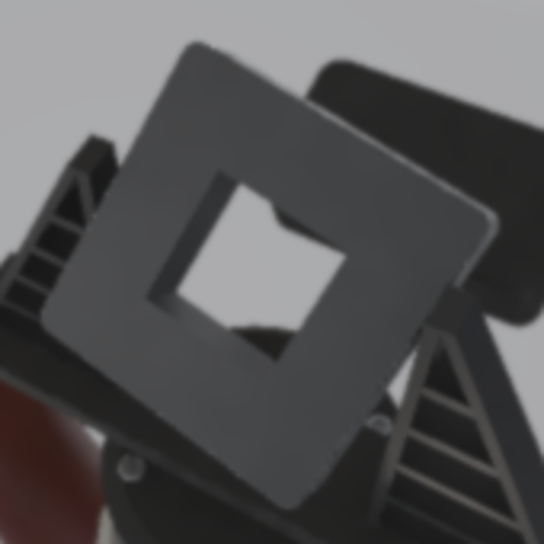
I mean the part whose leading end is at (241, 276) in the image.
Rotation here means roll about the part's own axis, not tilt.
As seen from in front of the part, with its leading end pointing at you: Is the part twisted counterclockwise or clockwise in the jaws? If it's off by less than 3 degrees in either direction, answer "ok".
clockwise

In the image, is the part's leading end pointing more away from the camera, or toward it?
toward
